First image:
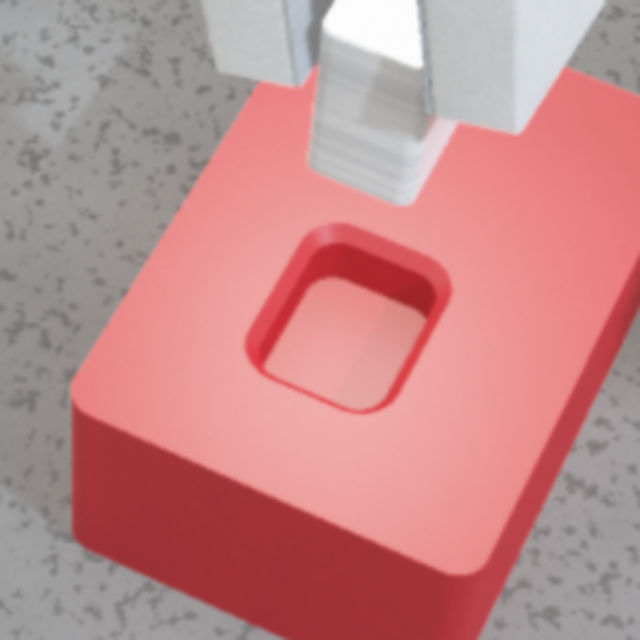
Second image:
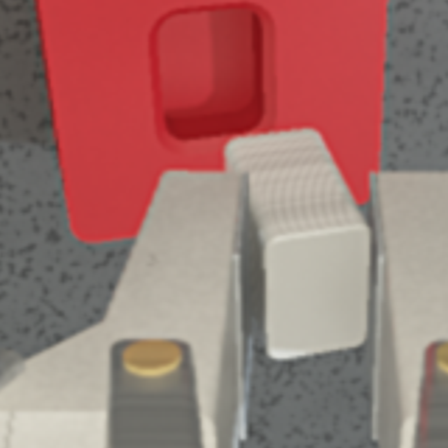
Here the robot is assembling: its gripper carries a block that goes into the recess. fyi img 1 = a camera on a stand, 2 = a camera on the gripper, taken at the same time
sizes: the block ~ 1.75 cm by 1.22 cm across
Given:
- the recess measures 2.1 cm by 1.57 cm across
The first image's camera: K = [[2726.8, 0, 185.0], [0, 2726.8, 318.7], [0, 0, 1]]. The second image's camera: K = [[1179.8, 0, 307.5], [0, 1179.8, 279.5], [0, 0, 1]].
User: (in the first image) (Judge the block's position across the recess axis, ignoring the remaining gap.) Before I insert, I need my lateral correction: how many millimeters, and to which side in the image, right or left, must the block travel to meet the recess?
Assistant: 1 mm, left
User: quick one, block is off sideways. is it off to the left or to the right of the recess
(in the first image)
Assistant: to the right
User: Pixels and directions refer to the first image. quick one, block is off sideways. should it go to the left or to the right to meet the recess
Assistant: to the left
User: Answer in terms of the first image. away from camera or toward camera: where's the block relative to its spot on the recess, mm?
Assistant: away from camera, 1 mm
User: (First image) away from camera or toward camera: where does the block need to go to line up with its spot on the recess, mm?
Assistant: toward camera, 1 mm
